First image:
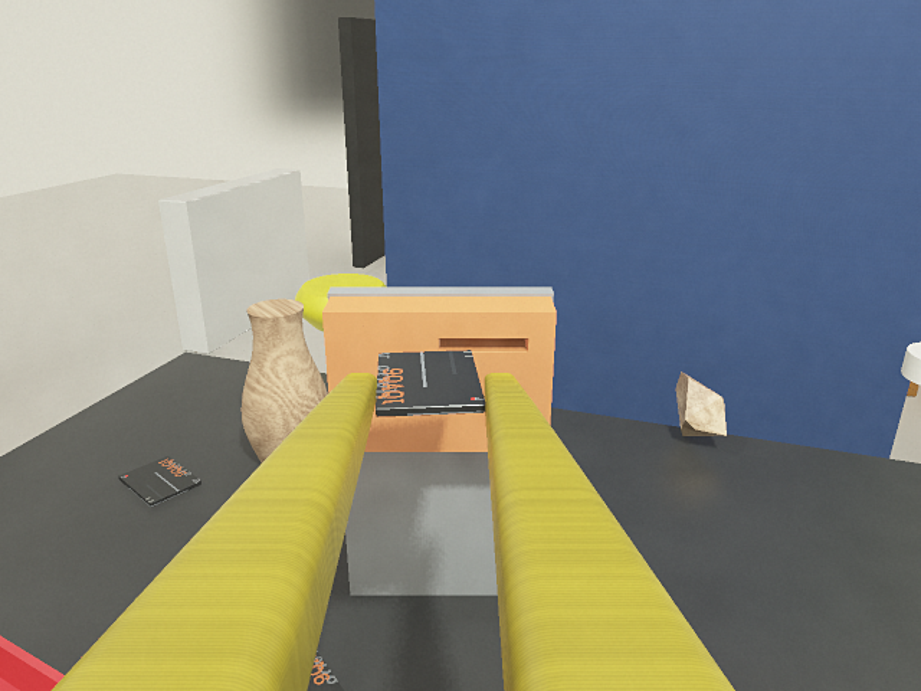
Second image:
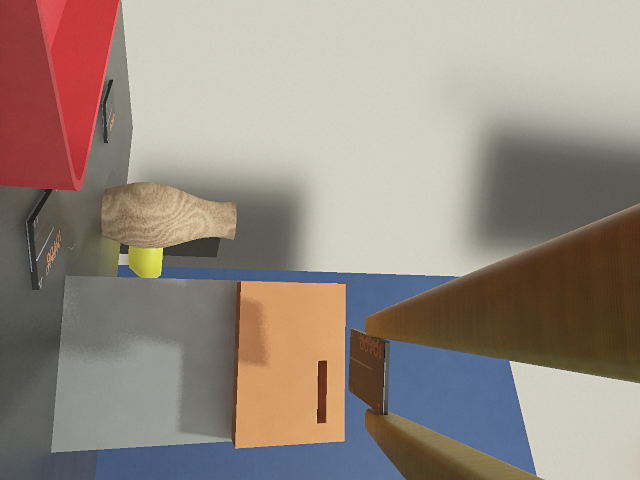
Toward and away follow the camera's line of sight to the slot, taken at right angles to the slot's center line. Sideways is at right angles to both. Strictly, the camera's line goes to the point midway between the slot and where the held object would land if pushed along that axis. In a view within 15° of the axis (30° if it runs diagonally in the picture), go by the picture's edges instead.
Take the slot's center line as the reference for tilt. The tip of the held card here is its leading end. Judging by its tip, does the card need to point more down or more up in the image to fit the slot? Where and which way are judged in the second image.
down
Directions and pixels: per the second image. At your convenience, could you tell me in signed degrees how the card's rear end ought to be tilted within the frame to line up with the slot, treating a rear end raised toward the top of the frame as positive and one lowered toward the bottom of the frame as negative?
+4.2°
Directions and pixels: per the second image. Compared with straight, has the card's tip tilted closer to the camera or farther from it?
Closer to the camera.
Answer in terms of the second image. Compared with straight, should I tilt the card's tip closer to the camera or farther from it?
Farther from the camera.
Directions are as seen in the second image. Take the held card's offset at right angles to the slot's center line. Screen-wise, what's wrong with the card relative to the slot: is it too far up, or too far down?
It's too far up on the screen.
